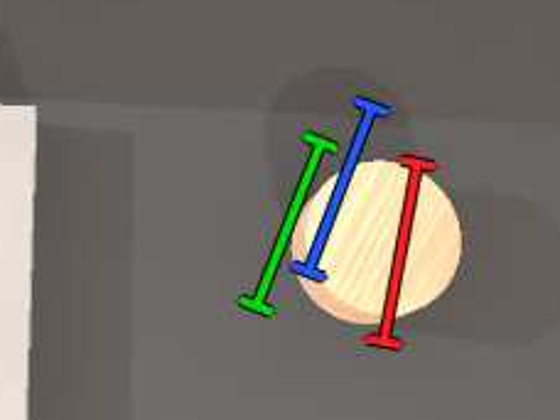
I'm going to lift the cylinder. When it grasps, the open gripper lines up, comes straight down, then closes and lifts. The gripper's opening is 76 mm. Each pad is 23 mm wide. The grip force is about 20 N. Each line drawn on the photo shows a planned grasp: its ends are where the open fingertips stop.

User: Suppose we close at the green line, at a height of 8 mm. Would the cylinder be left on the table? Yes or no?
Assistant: Yes
